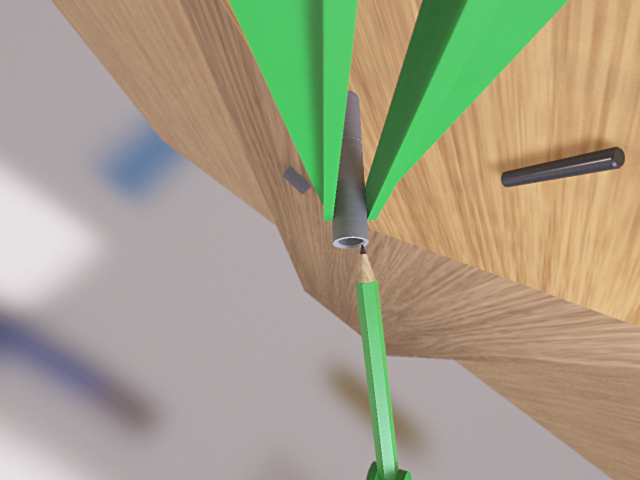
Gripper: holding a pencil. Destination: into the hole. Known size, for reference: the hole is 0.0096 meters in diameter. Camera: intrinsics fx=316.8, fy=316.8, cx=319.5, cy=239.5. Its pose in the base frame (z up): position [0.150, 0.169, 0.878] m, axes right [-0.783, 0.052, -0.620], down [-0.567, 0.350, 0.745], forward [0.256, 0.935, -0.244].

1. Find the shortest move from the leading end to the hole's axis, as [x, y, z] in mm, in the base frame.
[3.3, 0.6, 2.6]
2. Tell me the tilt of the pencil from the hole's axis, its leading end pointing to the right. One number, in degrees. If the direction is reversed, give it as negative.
-4
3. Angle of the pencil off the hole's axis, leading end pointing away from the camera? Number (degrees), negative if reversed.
-26
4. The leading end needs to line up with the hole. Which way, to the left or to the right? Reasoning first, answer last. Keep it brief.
Leading end at (362, 244), hole at (350, 243)
Gap along the axis ≈ 1.0 mm
Pushed straight in, it lands at (362, 242)
Its miss has a component of 11.2 px to the right
Scale that way ≈ 2.65 px/mm
Offset = 11.2 / 2.65 = 4.2 mm
Answer: Left
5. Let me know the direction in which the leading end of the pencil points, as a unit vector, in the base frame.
[0.64, -0.43, -0.64]
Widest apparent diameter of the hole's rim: 25 px
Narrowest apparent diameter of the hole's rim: 9 px
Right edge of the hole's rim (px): (363, 242)
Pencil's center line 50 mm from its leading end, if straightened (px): (370, 391)
